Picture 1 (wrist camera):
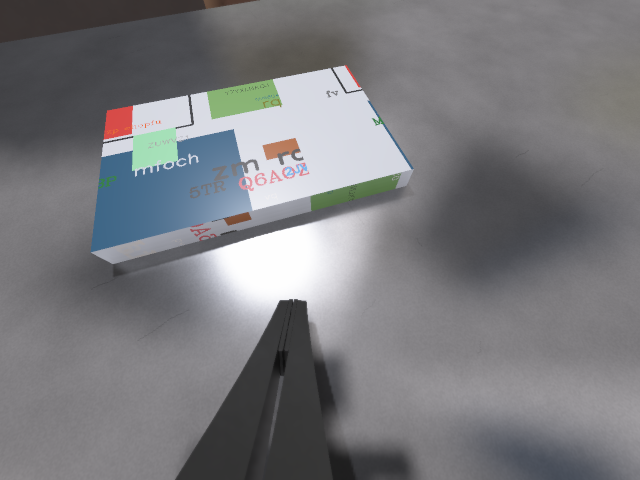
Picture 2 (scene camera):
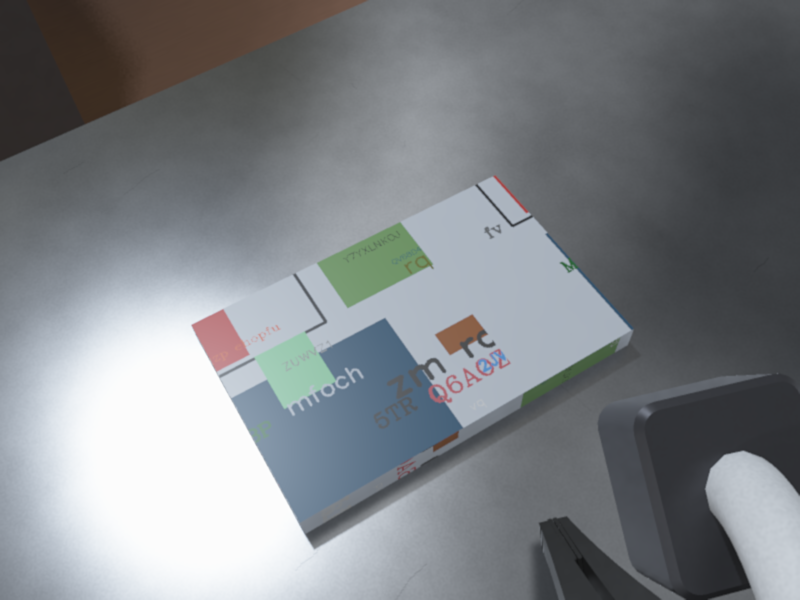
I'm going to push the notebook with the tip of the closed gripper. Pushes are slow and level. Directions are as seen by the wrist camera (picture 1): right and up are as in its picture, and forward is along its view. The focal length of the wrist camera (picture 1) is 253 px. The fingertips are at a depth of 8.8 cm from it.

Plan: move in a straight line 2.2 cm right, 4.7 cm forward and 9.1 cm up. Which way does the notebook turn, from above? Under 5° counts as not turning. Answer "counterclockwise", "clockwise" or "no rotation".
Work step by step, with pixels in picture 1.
The push goes from [293, 309] to [344, 116].
In picture 1, it goes mostly up.
The center of mass is at [250, 146].
The push's line passes right of the center of mass.
Pushing up, right of the center of mass, turns it counterclockwise.
Answer: counterclockwise

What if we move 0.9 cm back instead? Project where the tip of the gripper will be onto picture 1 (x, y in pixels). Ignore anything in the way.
[291, 317]
